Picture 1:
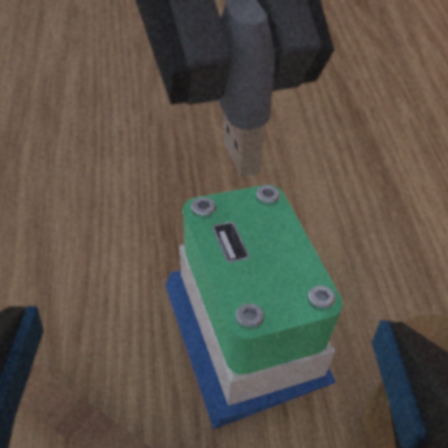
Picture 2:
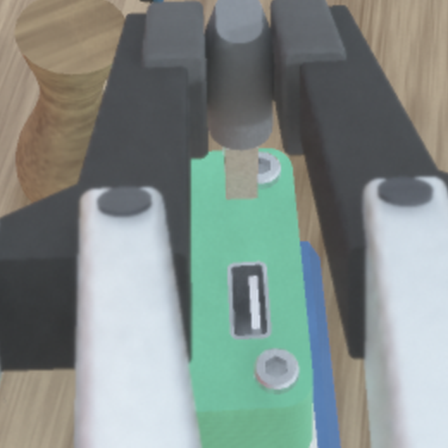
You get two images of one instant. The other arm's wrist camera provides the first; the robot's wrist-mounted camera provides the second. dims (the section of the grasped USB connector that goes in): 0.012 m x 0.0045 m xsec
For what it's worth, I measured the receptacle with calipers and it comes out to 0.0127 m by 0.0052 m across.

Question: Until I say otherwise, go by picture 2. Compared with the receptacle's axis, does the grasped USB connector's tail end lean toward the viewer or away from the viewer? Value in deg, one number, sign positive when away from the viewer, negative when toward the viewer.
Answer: 0
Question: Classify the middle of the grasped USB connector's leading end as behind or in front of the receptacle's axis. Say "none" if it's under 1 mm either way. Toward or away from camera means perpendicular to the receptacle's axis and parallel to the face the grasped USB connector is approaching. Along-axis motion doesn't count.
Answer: Behind
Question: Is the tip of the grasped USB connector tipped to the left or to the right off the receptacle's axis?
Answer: Left
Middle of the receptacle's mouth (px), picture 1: (230, 241)
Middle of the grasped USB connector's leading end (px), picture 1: (241, 157)
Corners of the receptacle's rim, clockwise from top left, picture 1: (214, 226), (232, 223), (247, 256), (228, 261)
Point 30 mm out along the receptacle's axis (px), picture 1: (236, 150)
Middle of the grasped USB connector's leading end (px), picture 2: (239, 165)
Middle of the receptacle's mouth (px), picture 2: (248, 299)
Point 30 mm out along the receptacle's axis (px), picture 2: (240, 188)
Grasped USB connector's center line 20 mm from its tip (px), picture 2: (239, 73)
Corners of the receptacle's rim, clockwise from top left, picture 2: (230, 266), (262, 264), (267, 334), (234, 336)
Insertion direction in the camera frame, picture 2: [0.08, 0.69, 0.72]
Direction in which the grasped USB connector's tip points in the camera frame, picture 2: [0.03, 0.69, 0.72]
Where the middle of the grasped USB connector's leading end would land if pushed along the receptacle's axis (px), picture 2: (248, 280)
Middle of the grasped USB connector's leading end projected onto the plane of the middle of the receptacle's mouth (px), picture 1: (234, 251)
